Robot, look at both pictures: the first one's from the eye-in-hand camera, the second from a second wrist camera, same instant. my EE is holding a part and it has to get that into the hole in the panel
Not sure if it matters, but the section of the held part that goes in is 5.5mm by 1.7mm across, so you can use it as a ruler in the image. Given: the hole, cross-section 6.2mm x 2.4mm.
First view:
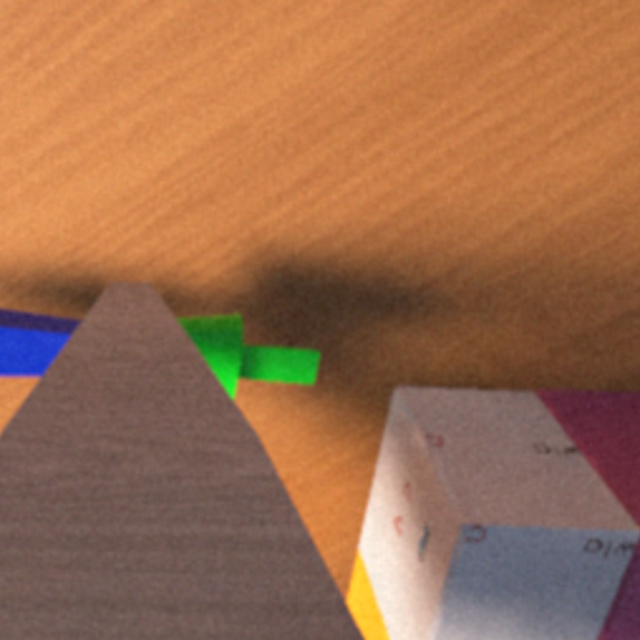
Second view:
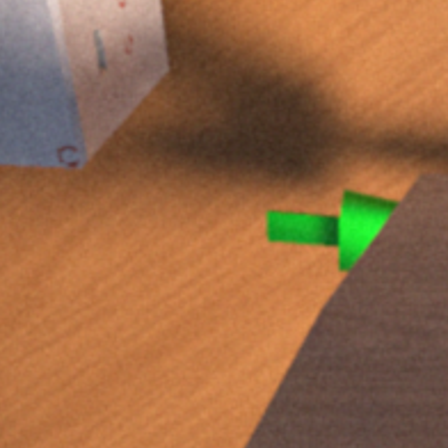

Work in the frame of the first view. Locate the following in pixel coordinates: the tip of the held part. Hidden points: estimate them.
(316, 366)
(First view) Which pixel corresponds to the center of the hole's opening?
(423, 543)
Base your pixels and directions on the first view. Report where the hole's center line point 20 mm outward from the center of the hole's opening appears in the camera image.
(295, 538)
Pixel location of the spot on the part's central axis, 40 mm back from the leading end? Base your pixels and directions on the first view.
(40, 345)
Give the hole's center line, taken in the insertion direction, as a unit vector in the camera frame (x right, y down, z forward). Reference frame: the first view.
[1.00, 0.04, 0.01]
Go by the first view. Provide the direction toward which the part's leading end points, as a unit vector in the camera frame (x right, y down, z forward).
[1.00, 0.07, 0.03]
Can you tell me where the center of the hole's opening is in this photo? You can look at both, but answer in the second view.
(100, 52)
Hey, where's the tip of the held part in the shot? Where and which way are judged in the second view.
(267, 224)
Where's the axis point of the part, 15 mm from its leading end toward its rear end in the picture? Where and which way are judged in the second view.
(361, 232)
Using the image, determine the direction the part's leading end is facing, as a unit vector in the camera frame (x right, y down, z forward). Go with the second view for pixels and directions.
[-1.00, -0.08, -0.02]
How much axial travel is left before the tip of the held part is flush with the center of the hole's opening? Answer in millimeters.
20 mm
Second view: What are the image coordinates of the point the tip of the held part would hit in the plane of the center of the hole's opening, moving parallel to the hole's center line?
(140, 218)
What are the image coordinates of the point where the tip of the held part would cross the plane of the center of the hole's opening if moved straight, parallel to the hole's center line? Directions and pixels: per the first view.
(454, 371)
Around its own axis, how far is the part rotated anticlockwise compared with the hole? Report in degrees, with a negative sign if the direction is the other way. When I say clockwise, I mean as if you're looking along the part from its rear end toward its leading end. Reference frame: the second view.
0
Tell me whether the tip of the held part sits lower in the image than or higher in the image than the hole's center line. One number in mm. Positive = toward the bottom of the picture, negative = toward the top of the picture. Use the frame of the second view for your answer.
24
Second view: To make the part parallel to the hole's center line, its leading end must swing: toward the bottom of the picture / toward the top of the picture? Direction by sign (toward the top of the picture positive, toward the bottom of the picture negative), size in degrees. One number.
-2
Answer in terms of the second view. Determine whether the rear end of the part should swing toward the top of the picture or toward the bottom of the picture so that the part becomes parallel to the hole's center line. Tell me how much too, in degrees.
Up, 2°
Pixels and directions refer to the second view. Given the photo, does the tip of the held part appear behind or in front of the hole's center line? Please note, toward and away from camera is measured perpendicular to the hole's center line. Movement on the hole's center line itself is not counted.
Behind
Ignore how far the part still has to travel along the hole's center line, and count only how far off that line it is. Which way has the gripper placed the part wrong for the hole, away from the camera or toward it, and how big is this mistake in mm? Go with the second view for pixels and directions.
Away from the camera, 16 mm.
